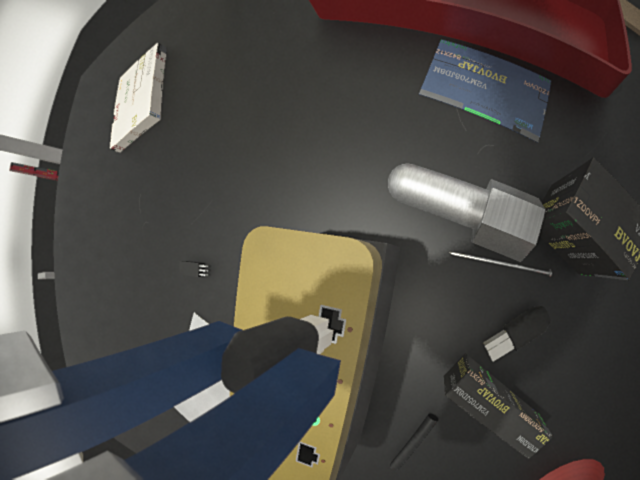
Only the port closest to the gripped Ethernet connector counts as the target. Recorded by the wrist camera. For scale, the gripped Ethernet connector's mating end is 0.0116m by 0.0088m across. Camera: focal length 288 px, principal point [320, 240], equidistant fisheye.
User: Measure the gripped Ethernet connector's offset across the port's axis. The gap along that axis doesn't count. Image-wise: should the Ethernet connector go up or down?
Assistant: Up
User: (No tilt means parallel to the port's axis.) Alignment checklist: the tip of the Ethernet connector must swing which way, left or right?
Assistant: left
